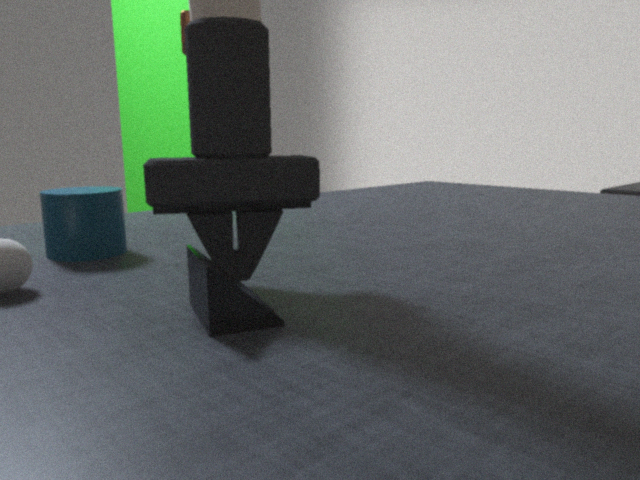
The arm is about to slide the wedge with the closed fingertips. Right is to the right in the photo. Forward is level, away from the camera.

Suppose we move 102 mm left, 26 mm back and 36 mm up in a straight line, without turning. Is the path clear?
Yes.
